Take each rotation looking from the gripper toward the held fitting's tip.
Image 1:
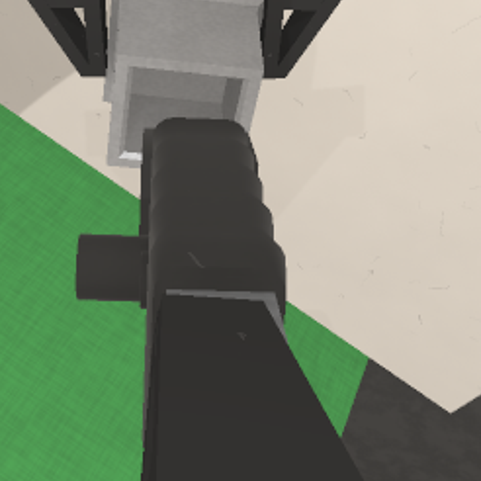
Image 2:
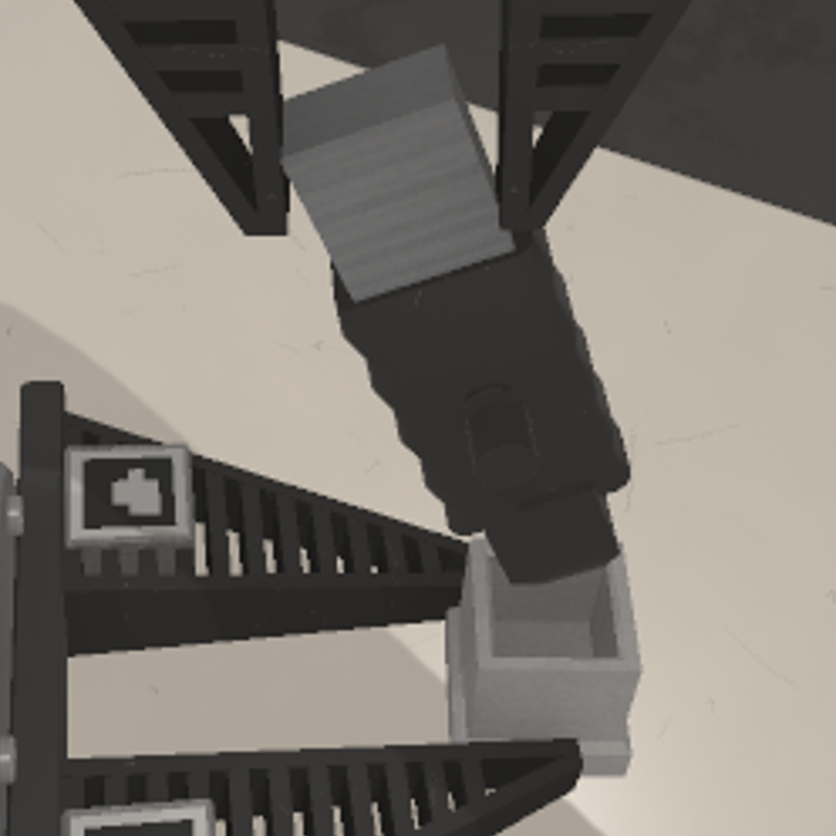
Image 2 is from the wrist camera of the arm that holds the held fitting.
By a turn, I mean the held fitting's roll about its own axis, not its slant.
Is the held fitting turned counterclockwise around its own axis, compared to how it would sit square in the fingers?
Yes
